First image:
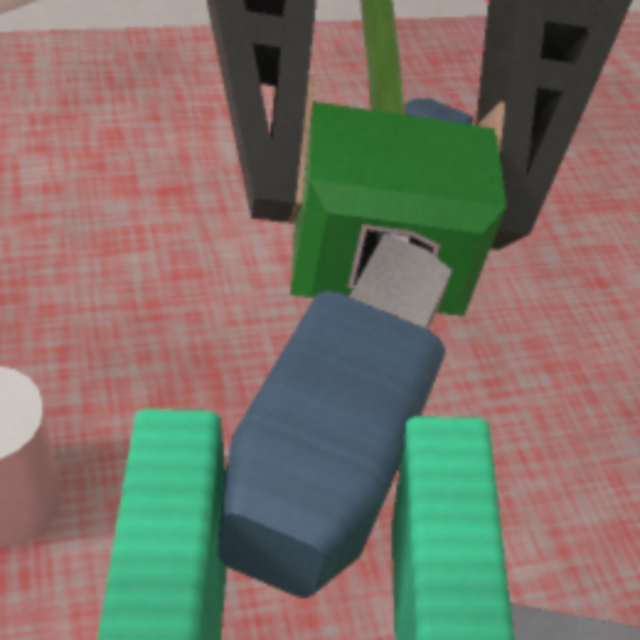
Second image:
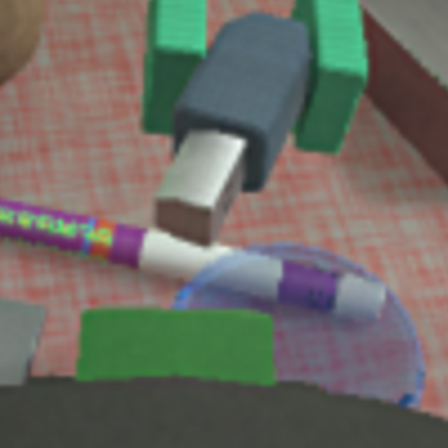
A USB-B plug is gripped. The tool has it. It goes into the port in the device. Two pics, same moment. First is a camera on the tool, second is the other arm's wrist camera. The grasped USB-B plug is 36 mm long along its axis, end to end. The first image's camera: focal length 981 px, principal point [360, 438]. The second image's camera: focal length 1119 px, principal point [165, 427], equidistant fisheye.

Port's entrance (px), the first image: [394, 262]
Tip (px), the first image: [410, 275]
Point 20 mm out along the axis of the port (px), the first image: [399, 401]
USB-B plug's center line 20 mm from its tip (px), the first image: [340, 415]
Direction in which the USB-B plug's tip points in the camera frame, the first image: [0.34, -0.71, 0.62]
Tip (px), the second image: [182, 221]
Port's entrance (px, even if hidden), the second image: [176, 336]
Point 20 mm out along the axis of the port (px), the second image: [179, 209]
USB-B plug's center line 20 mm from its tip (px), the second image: [238, 111]
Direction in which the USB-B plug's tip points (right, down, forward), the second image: [-0.37, 0.82, -0.44]
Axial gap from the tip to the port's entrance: 10.8 mm
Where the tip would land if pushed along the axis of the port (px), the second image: [180, 294]
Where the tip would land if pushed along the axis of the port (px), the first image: [407, 203]

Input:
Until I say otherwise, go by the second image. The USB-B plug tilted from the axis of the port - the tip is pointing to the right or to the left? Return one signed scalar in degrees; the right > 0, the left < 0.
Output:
-21

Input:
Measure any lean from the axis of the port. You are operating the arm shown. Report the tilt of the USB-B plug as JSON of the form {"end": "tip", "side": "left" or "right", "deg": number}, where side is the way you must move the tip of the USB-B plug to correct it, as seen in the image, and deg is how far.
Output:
{"end": "tip", "side": "right", "deg": 21}

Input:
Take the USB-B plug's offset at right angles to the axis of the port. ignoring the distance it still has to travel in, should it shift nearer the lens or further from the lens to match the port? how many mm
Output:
further from the lens, 8.5 mm

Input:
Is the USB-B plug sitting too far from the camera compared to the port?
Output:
No

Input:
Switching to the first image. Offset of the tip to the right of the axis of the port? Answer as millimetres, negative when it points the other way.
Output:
1.7

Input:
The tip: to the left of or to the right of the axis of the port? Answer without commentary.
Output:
Right

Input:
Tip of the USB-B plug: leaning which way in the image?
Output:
Right

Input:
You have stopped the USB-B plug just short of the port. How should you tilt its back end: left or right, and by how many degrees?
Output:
Right, 20°

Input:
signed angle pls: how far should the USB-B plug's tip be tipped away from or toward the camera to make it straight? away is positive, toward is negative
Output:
-6°
